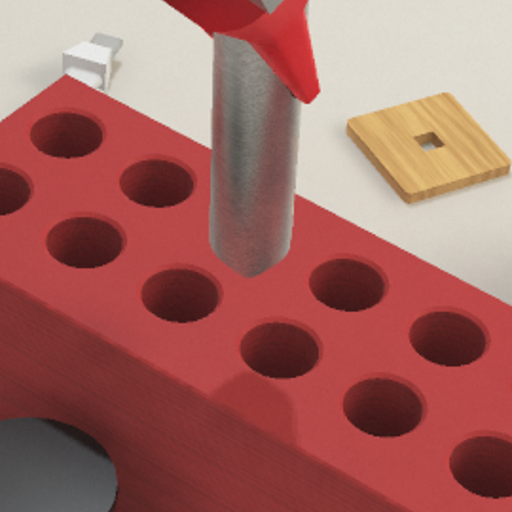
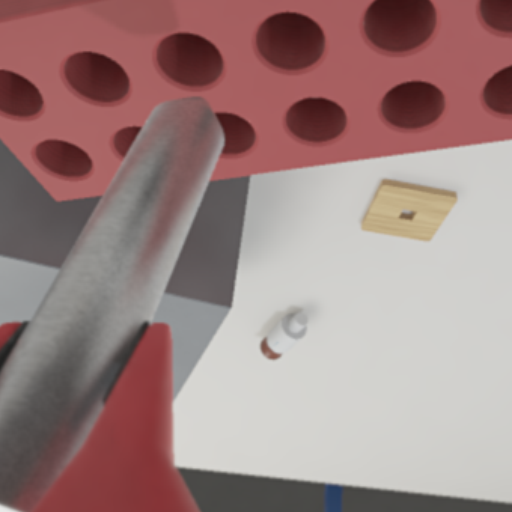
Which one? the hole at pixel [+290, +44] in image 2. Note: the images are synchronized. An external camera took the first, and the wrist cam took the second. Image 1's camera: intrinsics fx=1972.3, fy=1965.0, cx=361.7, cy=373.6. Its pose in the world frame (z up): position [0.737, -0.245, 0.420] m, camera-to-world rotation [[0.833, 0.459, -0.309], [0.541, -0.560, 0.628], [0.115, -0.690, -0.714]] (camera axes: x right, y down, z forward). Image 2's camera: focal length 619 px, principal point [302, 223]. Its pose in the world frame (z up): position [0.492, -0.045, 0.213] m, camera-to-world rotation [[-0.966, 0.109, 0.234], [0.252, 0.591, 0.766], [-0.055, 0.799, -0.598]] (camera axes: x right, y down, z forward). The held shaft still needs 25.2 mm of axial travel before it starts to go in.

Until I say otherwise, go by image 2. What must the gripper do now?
Swing the held shaft's rear end 8° to the right and 7° further from the camera, pivoting on its tip. Move the held shaft 22 mm to the right and 6 mm nearer to the camera. Then push it straight in.
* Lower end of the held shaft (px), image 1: [249, 267]
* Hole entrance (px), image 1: [180, 292]
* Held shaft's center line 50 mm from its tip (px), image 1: [255, 132]
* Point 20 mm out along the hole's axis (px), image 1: [184, 235]
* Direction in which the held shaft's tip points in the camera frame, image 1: [-0.08, 0.56, 0.83]
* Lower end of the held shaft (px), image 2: [199, 106]
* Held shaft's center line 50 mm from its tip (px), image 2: [132, 242]
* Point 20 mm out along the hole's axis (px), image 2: [285, 91]
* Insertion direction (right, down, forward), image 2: [0.05, -0.80, 0.60]
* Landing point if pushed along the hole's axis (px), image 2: [212, 46]
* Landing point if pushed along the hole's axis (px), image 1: [241, 340]
